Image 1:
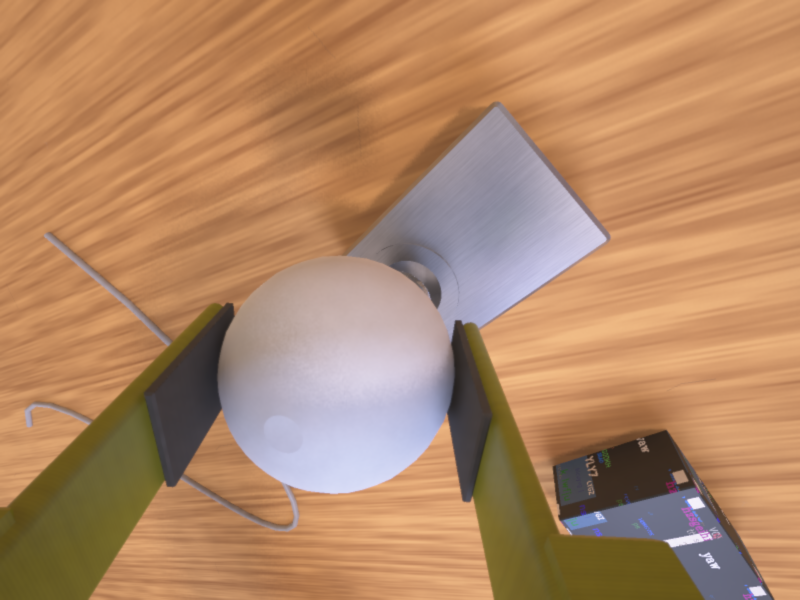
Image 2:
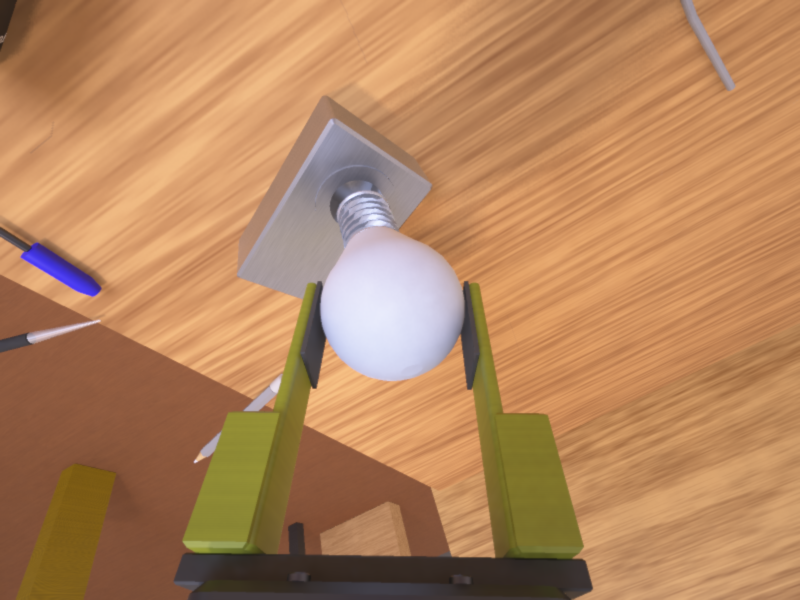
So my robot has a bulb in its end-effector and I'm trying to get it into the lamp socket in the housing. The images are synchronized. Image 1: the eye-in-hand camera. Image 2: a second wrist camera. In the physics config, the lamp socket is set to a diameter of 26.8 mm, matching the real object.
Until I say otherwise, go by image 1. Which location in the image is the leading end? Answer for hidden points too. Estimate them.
(399,302)

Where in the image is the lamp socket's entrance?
(408,292)

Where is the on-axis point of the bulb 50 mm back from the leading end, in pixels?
(353,354)

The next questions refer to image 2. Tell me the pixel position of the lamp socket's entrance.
(357,205)

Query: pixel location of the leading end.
(363,211)

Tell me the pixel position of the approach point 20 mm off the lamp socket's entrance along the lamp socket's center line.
(364,228)

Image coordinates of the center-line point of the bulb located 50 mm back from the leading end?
(387,291)

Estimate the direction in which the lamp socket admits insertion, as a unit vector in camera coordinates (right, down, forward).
[-0.25, -0.68, 0.69]

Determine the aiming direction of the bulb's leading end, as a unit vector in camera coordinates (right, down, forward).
[-0.25, -0.77, 0.58]

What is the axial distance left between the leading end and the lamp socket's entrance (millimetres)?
7.9 mm

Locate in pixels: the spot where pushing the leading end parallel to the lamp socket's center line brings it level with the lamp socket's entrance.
(360,203)

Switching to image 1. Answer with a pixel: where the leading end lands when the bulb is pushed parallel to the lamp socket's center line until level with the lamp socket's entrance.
(404,294)

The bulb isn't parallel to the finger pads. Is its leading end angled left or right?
Right

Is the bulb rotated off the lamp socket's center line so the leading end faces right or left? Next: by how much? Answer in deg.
Left, 1 degree

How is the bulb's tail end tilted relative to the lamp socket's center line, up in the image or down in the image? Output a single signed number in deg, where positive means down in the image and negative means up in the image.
-8

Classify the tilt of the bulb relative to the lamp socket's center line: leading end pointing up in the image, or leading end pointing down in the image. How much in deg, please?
Down, 8 degrees

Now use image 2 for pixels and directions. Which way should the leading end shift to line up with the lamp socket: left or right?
Left

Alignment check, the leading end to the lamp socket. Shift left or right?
Left
